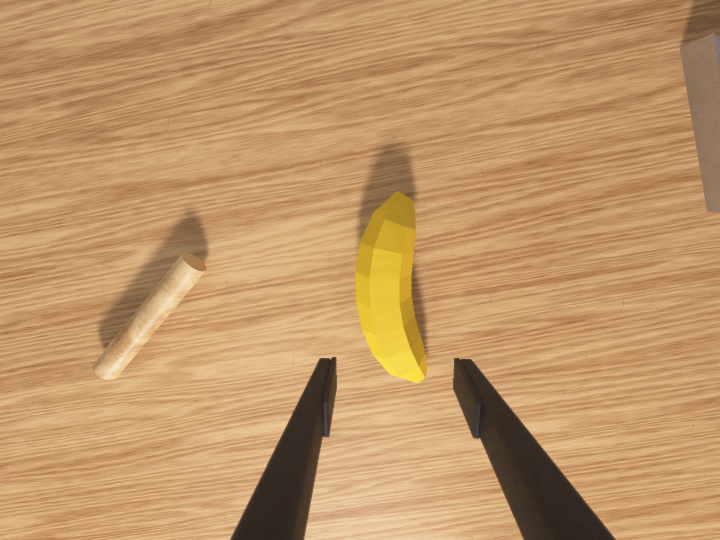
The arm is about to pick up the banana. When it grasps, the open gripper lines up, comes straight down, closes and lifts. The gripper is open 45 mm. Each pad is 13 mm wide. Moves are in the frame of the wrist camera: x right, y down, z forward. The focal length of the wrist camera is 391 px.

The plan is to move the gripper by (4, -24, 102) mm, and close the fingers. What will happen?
It's held firmly, and lifts cleanly.

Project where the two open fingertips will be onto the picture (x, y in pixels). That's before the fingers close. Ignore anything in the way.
(351, 294) and (421, 294)

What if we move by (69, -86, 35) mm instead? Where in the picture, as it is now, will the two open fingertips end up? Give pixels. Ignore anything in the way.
(484, 172) and (580, 172)

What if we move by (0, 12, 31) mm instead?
(340, 381) and (437, 382)

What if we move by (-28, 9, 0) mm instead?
(263, 394) and (379, 395)

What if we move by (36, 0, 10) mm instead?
(424, 365) and (533, 366)

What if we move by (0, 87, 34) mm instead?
(340, 536) and (435, 537)

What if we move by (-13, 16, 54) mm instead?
(317, 375) and (403, 376)

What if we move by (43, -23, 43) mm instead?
(429, 302) and (520, 302)

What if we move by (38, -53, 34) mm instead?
(419, 243) and (515, 242)
